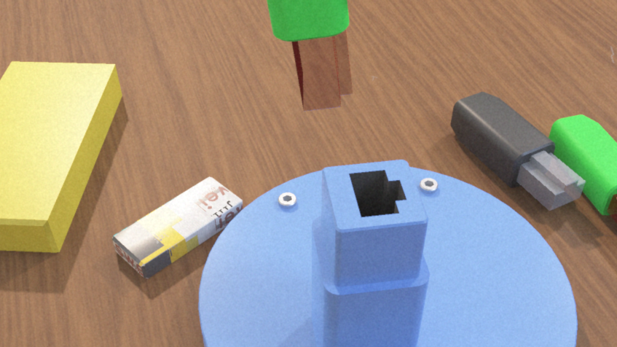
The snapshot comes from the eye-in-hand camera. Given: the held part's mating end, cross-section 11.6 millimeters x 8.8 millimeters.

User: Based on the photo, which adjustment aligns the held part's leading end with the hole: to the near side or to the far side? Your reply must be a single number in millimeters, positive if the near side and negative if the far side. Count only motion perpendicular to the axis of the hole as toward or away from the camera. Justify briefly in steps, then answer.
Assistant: Bottom at [321, 90], hole at [373, 192]
Gap along the axis ≈ 18.6 mm
Pushed straight in, it lands at [320, 167]
Its miss has a component of 22.9 px to the far side
Scale that way ≈ 3.48 px/mm
Offset = 22.9 / 3.48 = 6.6 mm
=> 6.6

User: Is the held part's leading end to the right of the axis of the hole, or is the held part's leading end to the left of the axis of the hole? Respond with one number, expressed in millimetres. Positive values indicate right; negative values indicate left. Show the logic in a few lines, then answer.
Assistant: Bottom at [321, 90], hole at [373, 192]
Gap along the axis ≈ 18.6 mm
Pushed straight in, it lands at [320, 167]
Its miss has a component of 53.8 px left
Scale that way ≈ 5.15 px/mm
Offset = 53.8 / 5.15 = 10.4 mm
=> -10.4

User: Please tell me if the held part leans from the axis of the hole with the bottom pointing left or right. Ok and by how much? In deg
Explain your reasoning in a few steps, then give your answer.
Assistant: Bottom at [321, 90]
10 mm back along its center line: [314, 42]
If it were straight, that would be at [322, 41]
The difference has a component of 7.4 px left
At about 5.87 px/mm, that's 7.4 / 5.87 = 1.3 mm
Its top leans asin(1.3 / 10) = 7° that way, so its bottom points right
=> 7 degrees right

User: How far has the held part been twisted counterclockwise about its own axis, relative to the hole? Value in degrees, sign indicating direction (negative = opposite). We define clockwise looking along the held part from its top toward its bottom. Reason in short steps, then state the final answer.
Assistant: Across its bottom, its midline runs from [297, 92] to [345, 87]
Matched to the hole, that would run from [297, 94] to [345, 85]
So it's rolled about 8° clockwise
=> -8

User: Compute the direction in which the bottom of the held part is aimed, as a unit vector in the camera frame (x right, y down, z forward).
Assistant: [0.14, 0.69, 0.71]

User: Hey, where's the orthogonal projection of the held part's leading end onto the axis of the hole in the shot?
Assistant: [379, 114]
